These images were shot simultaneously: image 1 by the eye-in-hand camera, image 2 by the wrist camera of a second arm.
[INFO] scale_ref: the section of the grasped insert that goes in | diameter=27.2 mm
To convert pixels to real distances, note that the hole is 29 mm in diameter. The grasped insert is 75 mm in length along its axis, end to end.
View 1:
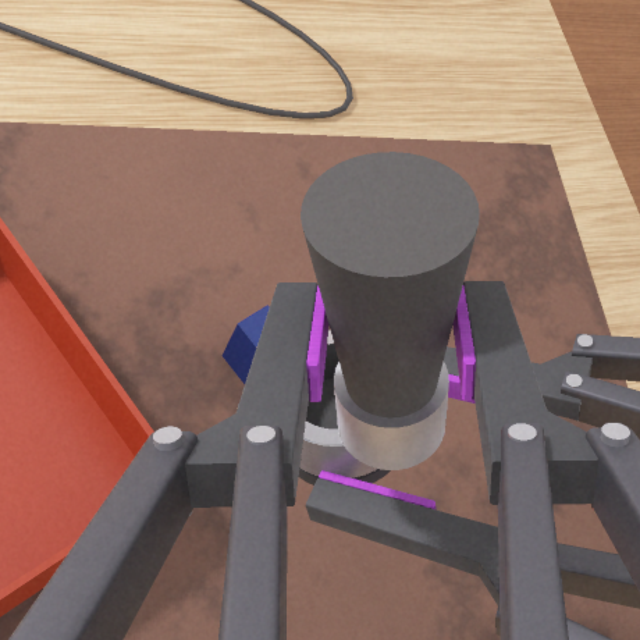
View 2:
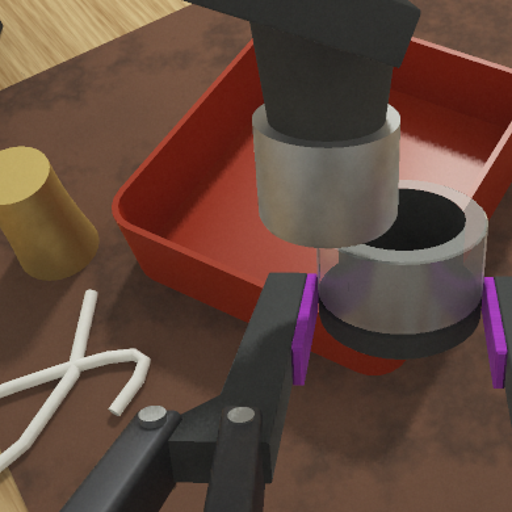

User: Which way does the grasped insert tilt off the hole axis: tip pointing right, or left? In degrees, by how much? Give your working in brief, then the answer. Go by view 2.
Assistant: Tip at (328, 215)
30 mm back along its center line: (325, 65)
If it were straight, that would be at (323, 65)
The difference has a component of 2.4 px right
At about 5.67 px/mm, that's 2.4 / 5.67 = 0.4 mm
Its tail end leans asin(0.4 / 30) = 1° that way, so its tip points left
Answer: left, 1°

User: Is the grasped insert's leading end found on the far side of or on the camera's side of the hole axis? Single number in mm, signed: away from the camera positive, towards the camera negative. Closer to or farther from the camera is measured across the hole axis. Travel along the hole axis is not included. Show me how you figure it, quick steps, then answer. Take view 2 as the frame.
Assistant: View 2: tip at (328, 215), hole at (401, 217)
View 1: tip at (391, 425), hole at (338, 384)
Let g be the gap along the axis, d the offset away from view 2's camera, and s the offset to the right in view 2
s ≈ -15.3 mm
In view 2 it looks 0.2 mm out along the axis: 0.88 g + 0.48 d + 0.02 s = 0.2
In view 1 it looks 12.4 mm across the axis (right is positive): -0.92 d + 0.4 s = 12.4
Solving: g = 11.6 mm, d = -20.1 mm
Answer: -20.1
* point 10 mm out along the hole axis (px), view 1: (336, 363)
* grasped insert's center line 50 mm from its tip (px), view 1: (390, 296)
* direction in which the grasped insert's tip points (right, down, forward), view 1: [0.00, 0.63, 0.78]
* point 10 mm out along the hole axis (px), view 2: (402, 177)
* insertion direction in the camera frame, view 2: [-0.02, 0.82, 0.58]
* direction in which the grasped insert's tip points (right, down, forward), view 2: [-0.04, 0.82, 0.57]
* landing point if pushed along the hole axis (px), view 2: (330, 265)
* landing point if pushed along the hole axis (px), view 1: (392, 449)
